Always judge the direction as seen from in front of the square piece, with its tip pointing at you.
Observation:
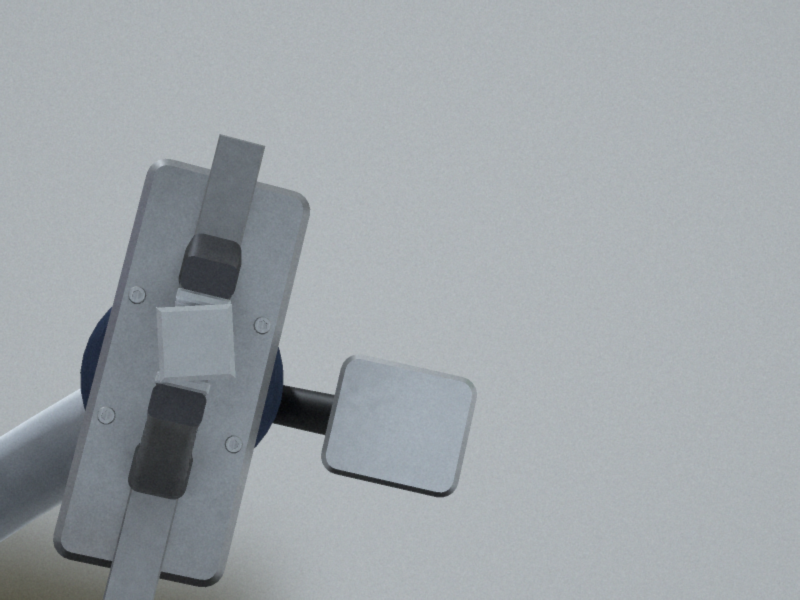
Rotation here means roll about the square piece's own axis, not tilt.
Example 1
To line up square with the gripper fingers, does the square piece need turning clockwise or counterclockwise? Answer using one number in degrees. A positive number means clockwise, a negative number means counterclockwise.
17

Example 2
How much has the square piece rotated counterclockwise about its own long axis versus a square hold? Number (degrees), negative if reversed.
17
